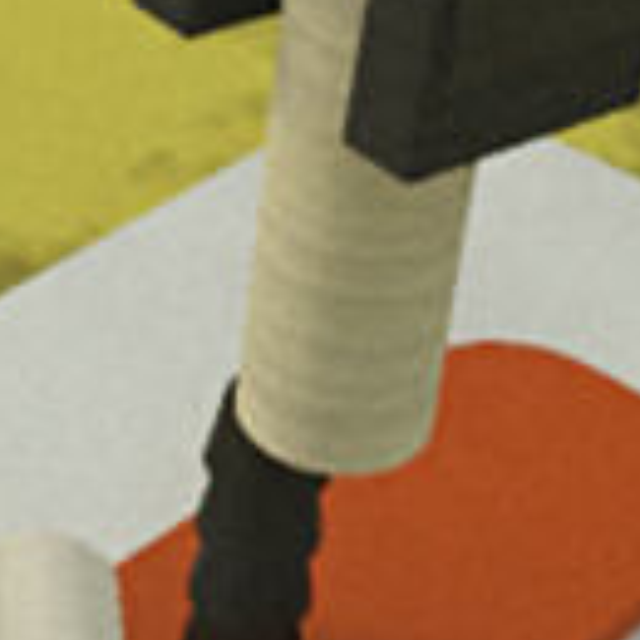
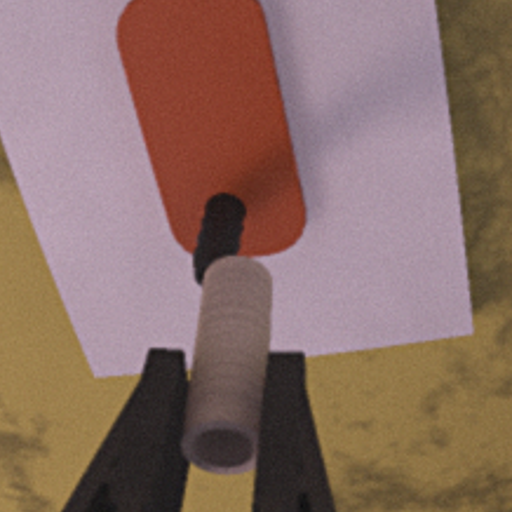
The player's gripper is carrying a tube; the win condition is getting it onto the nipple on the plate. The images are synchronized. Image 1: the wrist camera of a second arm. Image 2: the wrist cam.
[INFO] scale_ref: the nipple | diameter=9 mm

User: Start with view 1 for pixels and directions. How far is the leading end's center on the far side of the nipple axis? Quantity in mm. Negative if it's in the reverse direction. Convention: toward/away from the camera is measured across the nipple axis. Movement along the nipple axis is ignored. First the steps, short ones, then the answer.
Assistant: View 1: leading end at (333, 413), nipple at (276, 398)
View 2: leading end at (238, 282), nipple at (212, 275)
Let g be the gap along the axis, d the offset away from view 1's camera, and s the offset to the right in view 1
s ≈ 3.9 mm
In view 1 it looks -0.4 mm out along the axis: 0.8 g + 0.59 d - 0.01 s = -0.4
In view 2 it looks 0.2 mm out along the axis: 0.6 g - 0.45 d - 0.67 s = 0.2
Solving: g = 2.1 mm, d = -3.5 mm
Answer: -3.5

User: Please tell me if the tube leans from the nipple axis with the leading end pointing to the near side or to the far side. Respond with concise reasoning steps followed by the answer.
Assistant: Leading end at (333, 413)
20 mm back along its center line: (369, 166)
If it were straight, that would be at (372, 156)
The difference has a component of 9.3 px to the near side
At about 8.45 px/mm, that's 9.3 / 8.45 = 1.1 mm
Its back end leans asin(1.1 / 20) = 3° that way, so its leading end points to the far side
Answer: Far side
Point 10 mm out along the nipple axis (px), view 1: (293, 276)
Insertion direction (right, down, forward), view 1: [-0.04, 0.84, 0.55]
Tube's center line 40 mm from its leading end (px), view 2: (224, 445)
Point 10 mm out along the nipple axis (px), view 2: (205, 308)
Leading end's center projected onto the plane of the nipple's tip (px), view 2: (239, 275)
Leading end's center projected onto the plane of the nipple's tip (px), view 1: (329, 437)
